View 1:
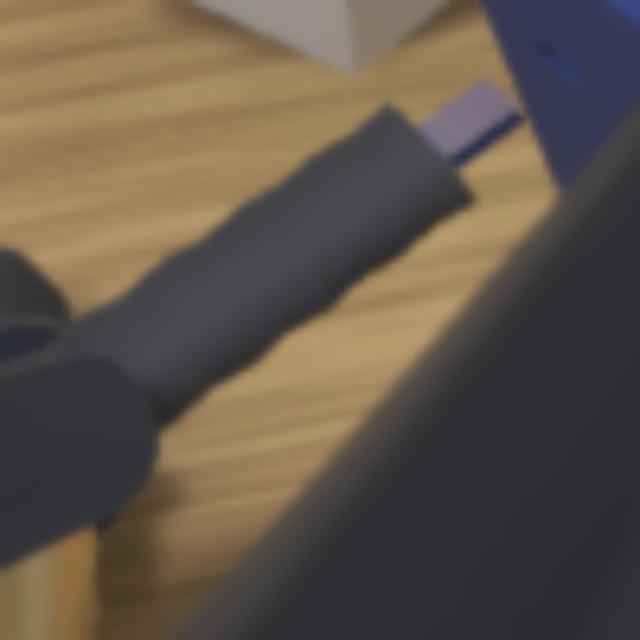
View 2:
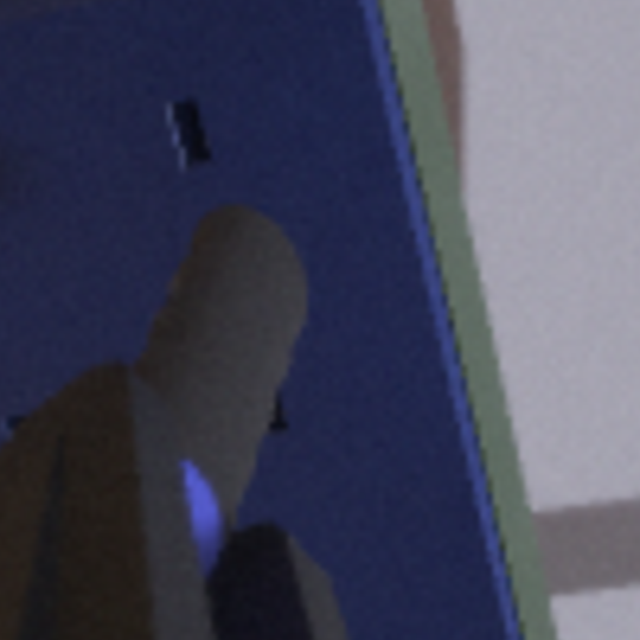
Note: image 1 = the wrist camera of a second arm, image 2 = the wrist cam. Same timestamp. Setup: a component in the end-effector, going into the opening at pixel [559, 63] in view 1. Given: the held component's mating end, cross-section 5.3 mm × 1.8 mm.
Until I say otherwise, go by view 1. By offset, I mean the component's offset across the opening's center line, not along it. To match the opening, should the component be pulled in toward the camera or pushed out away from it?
Pushed out
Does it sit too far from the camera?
No.
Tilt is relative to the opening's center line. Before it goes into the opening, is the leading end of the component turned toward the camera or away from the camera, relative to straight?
toward
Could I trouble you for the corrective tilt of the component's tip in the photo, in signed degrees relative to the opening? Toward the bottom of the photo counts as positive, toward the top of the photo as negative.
+3°
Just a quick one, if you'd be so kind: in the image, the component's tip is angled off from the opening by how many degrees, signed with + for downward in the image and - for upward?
-3°
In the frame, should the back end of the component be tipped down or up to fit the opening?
up
